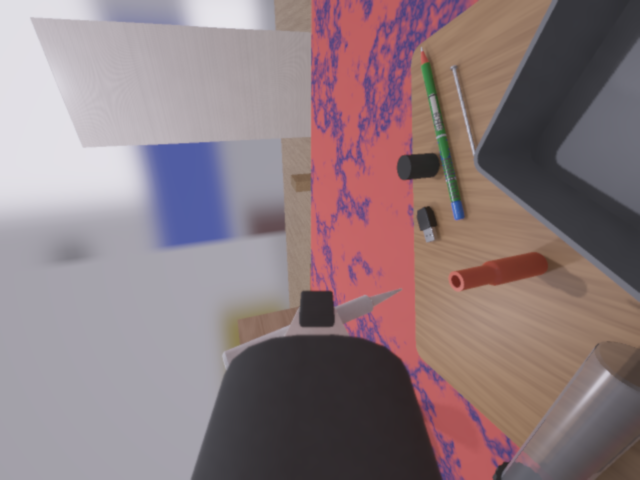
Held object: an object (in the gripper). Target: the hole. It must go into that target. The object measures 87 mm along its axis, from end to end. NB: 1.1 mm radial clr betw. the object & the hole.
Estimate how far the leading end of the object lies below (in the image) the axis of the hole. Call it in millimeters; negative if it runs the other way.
-2.1
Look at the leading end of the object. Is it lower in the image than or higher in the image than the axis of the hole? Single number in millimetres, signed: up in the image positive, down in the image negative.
2.1
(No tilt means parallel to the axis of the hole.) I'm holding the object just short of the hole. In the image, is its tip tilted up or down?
Up
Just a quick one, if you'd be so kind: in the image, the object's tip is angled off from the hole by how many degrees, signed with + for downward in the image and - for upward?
-8°
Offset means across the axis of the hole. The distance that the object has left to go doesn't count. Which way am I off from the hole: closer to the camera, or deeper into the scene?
Closer to the camera.
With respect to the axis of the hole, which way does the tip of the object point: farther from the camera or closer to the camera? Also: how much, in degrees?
8° farther
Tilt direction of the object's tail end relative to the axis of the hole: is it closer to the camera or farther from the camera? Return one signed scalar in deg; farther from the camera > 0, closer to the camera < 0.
-8
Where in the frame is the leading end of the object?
[401, 289]
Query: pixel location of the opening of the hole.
[455, 281]
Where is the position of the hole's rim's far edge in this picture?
[451, 282]
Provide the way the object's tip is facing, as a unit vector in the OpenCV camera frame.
[0.87, -0.24, 0.43]
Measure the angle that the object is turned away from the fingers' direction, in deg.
61
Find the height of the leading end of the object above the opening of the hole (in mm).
38.7
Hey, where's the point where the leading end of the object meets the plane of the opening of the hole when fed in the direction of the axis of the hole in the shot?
[464, 275]
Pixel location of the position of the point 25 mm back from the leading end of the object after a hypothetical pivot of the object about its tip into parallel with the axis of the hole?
[355, 299]
